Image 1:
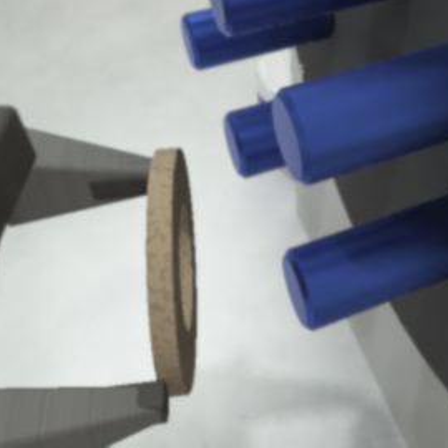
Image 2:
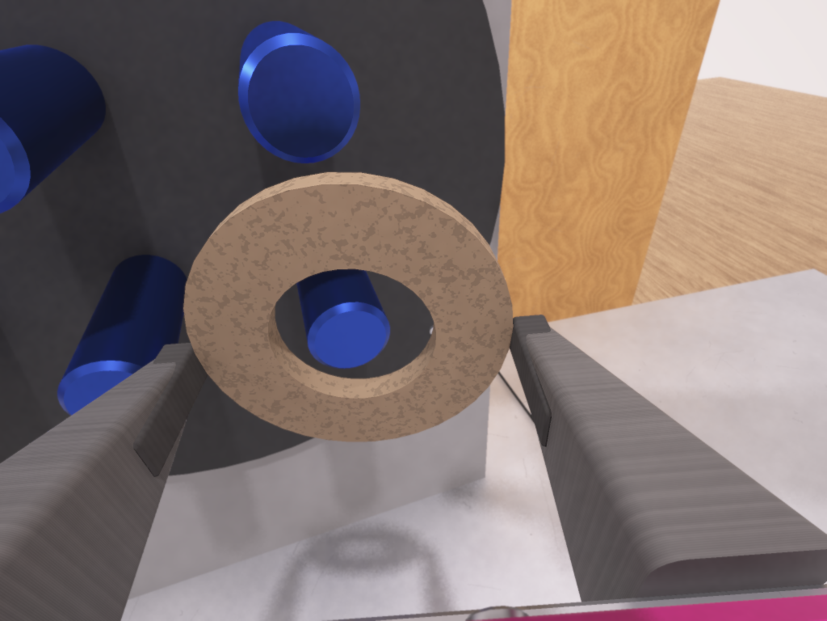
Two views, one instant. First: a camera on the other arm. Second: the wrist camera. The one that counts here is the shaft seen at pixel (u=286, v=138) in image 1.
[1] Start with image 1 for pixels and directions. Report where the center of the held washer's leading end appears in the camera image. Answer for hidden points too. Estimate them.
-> [186, 265]
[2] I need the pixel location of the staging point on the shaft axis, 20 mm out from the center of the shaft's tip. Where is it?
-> [206, 162]
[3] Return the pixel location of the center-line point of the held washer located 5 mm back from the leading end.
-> [166, 267]
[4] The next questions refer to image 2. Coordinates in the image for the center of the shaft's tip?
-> [302, 104]
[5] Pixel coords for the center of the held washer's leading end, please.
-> [355, 322]
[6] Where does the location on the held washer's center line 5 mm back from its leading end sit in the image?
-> [353, 337]
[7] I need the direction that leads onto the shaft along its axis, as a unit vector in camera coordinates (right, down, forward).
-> [-0.30, -0.56, 0.77]
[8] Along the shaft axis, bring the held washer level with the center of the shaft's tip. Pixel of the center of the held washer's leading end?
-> [332, 257]
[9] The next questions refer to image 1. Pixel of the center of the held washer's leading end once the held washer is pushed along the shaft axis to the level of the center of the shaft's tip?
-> [290, 230]
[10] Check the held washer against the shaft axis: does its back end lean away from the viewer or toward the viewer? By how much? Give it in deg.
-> away, 9°
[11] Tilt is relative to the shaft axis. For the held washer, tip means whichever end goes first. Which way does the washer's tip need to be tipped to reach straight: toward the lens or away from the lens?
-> Away from the lens, by 9°.
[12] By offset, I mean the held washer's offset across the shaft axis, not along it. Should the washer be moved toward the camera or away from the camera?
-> toward the camera
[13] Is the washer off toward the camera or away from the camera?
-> away from the camera
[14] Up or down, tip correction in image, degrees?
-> Up 12°
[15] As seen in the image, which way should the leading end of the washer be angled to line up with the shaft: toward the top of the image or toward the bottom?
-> top
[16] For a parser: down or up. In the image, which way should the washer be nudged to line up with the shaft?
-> up
